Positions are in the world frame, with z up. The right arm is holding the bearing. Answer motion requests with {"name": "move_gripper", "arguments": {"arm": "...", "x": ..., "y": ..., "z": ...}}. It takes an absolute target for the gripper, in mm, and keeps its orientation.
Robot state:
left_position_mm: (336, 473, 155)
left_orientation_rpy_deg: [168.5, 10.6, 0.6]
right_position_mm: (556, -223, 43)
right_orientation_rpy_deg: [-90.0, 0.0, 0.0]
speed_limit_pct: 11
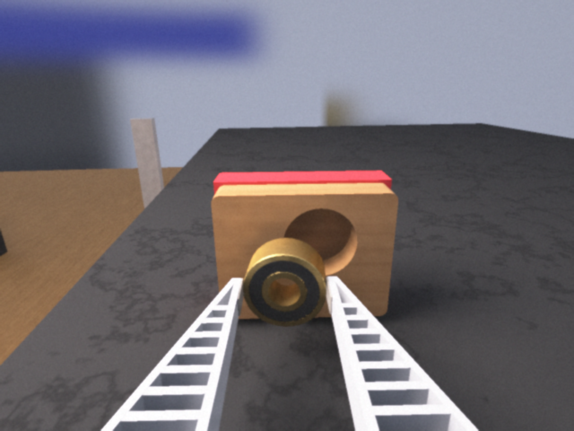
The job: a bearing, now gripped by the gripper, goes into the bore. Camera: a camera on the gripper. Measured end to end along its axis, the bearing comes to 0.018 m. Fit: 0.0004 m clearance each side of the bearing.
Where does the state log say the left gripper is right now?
(336, 473, 155)
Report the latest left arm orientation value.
[168.5, 10.6, 0.6]
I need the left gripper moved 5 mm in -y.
{"name": "move_gripper", "arguments": {"arm": "left", "x": 336, "y": 468, "z": 155}}
